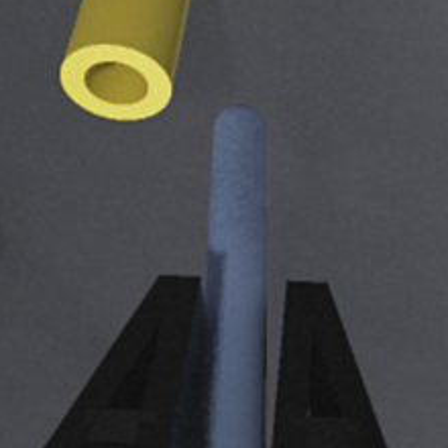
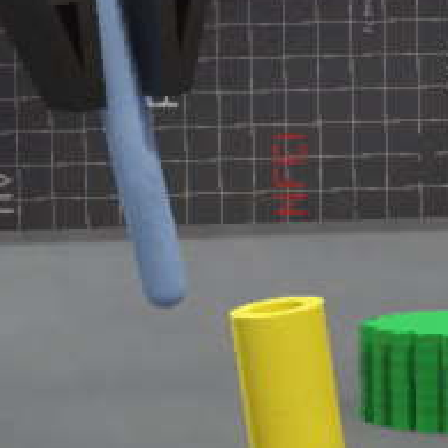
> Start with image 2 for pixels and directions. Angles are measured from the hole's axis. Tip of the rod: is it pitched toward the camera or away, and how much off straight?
Away, 2°
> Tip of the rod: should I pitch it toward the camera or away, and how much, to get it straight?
Toward, 2°
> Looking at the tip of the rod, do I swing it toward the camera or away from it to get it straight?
Toward
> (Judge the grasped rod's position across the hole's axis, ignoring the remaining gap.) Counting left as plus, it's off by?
11 mm
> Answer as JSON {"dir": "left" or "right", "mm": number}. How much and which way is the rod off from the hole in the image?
{"dir": "left", "mm": 11}
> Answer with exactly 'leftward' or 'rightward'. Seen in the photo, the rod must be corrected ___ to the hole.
rightward
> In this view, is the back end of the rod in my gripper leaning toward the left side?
Yes
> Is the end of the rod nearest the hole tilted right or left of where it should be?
right
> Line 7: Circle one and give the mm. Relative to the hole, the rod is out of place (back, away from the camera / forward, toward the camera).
Forward, toward the camera, 3 mm
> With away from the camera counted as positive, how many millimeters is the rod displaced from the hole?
-3 mm
